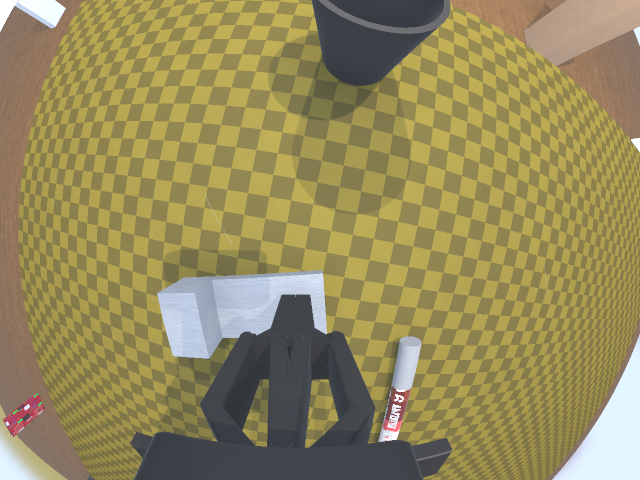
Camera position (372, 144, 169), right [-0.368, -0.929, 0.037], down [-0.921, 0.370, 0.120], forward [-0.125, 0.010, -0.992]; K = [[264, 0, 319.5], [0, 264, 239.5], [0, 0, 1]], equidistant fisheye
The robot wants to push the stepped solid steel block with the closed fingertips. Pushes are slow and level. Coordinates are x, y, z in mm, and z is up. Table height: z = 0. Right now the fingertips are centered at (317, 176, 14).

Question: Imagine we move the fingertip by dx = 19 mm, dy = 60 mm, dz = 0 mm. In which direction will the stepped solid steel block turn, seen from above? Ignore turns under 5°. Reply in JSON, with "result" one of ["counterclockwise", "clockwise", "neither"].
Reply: {"result": "neither"}

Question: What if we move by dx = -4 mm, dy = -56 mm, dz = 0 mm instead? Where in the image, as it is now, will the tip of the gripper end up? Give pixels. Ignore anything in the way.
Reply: (381, 282)

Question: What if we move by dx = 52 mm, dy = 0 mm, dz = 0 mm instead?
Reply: (262, 232)

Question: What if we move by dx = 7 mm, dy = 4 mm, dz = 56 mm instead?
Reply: (275, 347)
